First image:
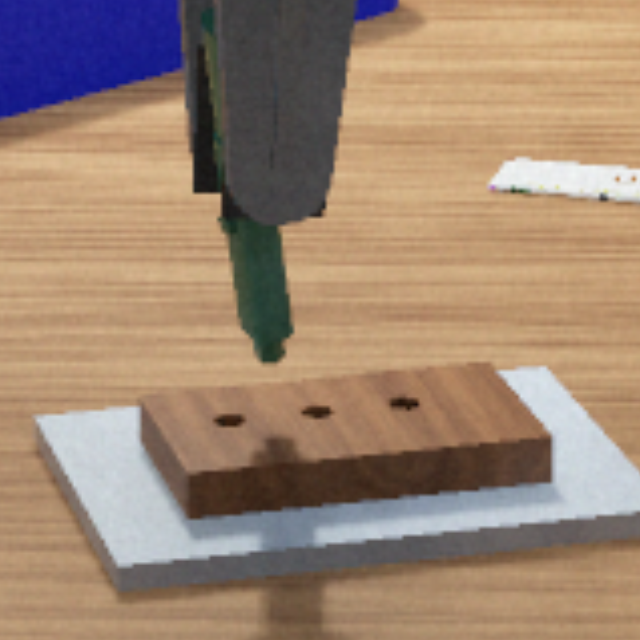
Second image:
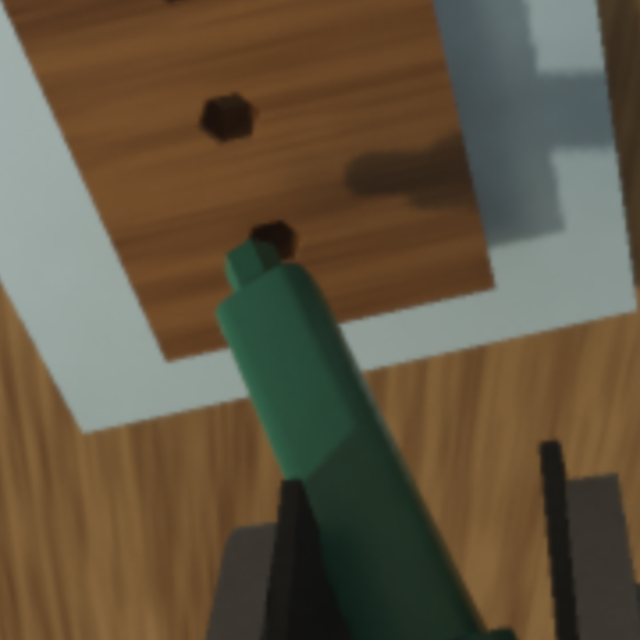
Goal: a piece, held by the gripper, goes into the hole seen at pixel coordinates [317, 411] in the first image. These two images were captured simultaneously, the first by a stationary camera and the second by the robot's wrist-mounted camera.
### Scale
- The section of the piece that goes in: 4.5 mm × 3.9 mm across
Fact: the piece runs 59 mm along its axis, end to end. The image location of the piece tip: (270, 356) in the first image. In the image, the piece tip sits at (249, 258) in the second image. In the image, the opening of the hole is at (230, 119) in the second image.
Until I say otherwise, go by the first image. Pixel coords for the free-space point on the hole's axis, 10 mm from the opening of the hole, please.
(317, 349)
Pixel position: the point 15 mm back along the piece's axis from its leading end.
(259, 275)
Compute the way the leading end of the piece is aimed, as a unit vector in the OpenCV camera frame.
[0.15, 0.81, 0.56]
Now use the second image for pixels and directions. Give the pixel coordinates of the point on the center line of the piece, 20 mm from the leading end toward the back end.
(334, 445)
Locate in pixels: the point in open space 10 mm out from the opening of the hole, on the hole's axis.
(232, 193)
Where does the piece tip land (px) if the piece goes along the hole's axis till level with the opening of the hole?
(246, 188)
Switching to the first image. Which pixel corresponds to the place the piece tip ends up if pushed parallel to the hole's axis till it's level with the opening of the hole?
(270, 414)
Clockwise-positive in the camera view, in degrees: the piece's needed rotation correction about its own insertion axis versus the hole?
13.9°
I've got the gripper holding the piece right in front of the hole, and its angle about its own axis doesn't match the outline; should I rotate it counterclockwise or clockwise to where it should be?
Rotate it 13.9° clockwise.
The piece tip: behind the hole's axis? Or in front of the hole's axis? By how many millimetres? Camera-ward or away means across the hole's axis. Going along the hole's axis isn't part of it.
In front, 1.1 mm
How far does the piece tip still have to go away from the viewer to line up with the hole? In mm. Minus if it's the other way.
1.1
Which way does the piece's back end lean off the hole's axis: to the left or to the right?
Left
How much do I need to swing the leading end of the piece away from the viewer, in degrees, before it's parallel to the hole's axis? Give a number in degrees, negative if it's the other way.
-16.4
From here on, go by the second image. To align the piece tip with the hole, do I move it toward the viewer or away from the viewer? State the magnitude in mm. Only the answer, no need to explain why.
Toward, 6.9 mm
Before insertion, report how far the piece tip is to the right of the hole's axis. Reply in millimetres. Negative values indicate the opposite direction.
1.1
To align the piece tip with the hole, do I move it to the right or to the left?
Left
